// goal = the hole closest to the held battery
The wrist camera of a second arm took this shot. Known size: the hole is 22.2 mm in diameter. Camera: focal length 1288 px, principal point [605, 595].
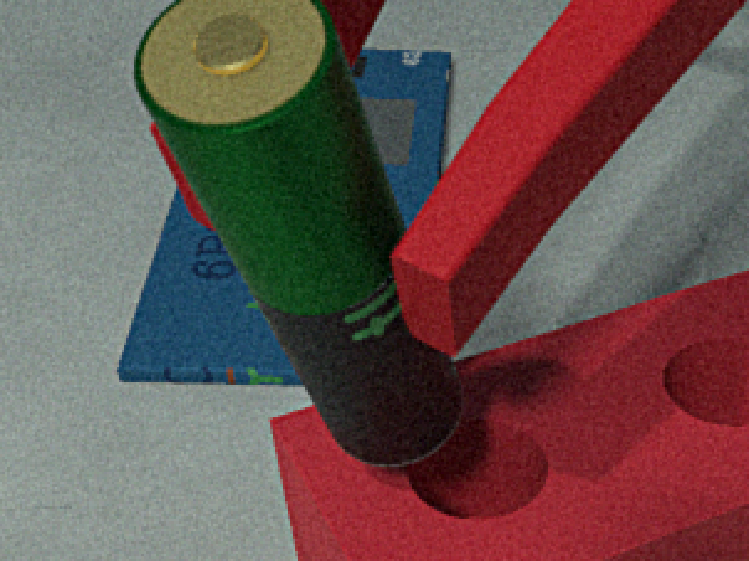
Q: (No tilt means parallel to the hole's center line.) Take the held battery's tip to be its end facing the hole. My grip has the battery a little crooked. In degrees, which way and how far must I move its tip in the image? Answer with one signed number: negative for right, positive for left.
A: 10°
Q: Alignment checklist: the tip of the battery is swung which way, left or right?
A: right
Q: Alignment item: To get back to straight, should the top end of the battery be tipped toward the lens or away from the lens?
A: The top end should be tipped 16° away from the lens.
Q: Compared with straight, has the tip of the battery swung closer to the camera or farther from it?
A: farther
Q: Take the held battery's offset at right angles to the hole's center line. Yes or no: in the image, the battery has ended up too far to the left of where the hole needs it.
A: Yes
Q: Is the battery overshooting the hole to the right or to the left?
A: left
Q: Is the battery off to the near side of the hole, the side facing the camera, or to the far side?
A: far
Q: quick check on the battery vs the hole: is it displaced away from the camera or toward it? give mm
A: away from the camera, 2.6 mm
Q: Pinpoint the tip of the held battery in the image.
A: [395, 406]
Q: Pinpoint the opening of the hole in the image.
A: [477, 468]
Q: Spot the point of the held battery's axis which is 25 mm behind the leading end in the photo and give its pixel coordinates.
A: [351, 309]
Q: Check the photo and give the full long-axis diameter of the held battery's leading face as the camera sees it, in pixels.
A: 139
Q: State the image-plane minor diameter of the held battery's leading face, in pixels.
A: 117
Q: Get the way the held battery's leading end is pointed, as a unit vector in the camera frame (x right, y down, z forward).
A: [0.09, 0.38, 0.92]
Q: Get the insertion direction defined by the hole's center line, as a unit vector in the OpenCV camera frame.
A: [-0.05, 0.63, 0.77]
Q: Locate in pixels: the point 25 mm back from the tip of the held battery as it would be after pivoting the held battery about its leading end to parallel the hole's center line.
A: [382, 269]
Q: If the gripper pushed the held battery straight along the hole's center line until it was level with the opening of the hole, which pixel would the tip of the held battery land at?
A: [401, 460]
